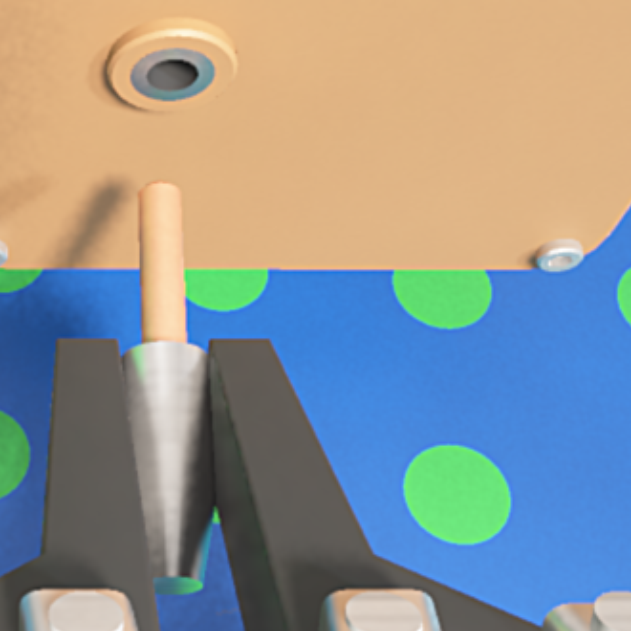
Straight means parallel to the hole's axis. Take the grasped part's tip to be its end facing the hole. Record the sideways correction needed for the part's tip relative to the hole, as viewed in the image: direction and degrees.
Left, 2°

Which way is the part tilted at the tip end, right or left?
Right

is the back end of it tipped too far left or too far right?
left

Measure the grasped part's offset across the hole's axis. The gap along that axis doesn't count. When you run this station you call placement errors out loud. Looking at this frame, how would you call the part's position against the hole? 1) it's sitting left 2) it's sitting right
1

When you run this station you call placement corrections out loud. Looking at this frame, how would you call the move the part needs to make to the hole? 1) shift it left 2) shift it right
2

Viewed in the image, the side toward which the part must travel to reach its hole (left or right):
Right

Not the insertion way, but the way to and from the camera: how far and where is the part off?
8.3 mm too far from the camera

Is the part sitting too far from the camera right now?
Yes
